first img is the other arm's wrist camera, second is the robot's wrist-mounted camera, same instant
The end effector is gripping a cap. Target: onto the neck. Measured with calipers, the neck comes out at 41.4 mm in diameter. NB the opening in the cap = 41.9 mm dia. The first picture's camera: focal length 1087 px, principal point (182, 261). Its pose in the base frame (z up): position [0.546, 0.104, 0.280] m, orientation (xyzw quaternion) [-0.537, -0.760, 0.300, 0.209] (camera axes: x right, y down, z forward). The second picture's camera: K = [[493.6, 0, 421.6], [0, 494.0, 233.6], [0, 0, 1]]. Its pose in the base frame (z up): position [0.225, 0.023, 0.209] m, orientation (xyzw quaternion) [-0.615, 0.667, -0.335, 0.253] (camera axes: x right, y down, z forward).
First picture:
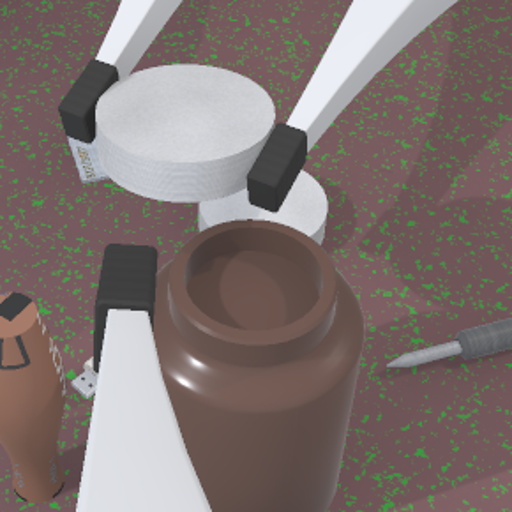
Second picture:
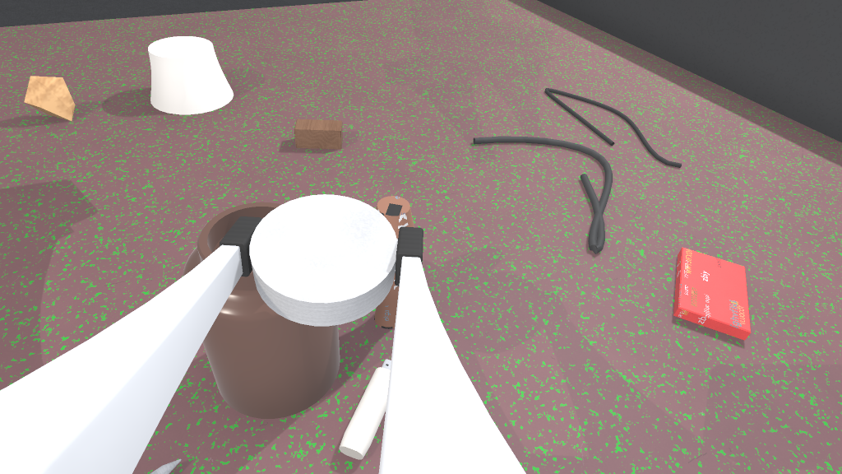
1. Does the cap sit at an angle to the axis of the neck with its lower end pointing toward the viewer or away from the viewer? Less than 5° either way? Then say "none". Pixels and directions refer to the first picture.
Toward

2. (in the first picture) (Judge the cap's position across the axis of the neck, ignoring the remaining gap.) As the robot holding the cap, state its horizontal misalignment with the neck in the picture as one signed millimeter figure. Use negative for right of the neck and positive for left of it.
+18.1 mm

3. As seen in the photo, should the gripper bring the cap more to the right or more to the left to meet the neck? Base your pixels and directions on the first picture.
It should bring it more to the right.

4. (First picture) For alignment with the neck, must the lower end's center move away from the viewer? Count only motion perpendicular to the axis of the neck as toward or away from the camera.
No
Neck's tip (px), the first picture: (253, 276)
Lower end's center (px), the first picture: (185, 150)
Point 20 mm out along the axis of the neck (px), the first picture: (257, 218)
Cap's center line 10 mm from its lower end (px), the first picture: (185, 117)
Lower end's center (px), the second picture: (326, 268)
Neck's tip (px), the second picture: (255, 233)
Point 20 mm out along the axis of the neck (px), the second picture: (247, 190)
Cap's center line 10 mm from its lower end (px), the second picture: (325, 248)
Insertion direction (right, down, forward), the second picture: [-0.08, 0.76, 0.65]
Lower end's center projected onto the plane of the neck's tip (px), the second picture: (327, 286)
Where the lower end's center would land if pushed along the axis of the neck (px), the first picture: (185, 175)

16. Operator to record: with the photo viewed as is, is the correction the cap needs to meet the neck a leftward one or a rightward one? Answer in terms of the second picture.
Leftward

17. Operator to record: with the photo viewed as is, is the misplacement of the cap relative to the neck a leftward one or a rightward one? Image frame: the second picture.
Rightward
